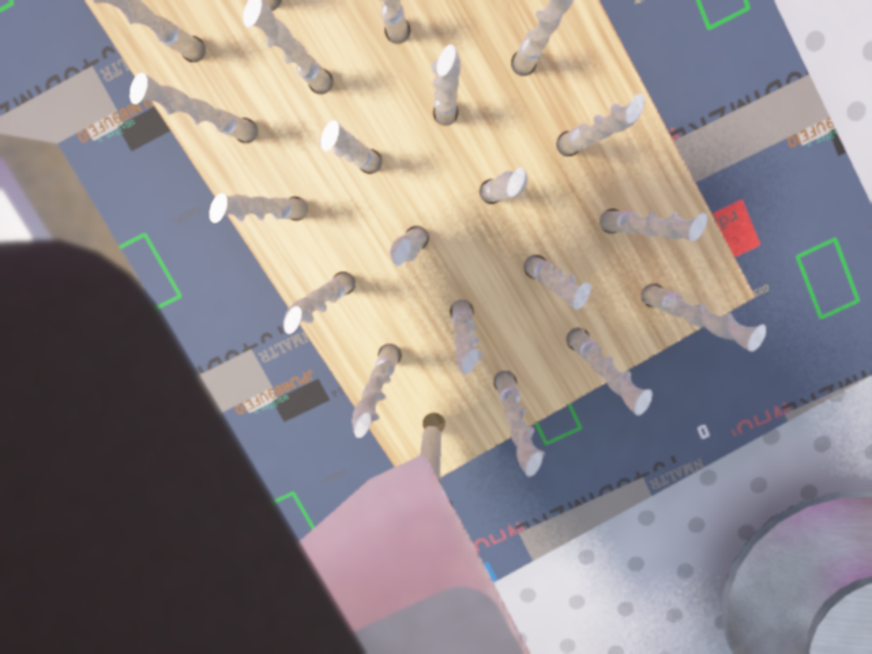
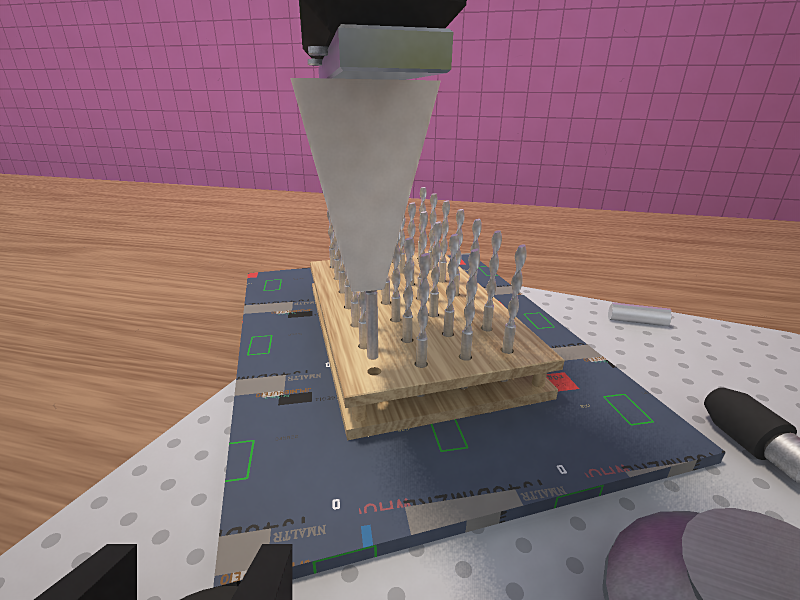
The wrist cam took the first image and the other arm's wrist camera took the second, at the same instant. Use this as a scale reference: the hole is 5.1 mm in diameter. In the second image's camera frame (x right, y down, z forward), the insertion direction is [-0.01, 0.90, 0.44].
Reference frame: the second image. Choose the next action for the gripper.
It's lined up and straight, so push it straight in.
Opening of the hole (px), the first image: (433, 423)
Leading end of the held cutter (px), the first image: (431, 434)
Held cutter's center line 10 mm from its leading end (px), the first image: (430, 453)
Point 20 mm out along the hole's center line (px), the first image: (431, 461)
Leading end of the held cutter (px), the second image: (372, 357)
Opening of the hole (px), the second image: (374, 371)
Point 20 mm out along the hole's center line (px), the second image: (373, 322)
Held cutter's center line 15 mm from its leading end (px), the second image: (372, 320)
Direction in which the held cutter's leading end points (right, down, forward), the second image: [-0.01, 0.90, 0.44]
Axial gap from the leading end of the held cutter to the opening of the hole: 6 mm
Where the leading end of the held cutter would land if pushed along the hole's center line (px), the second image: (373, 371)
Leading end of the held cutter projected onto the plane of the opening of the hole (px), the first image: (432, 424)
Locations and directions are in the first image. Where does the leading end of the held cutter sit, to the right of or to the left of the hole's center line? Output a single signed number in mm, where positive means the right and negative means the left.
0
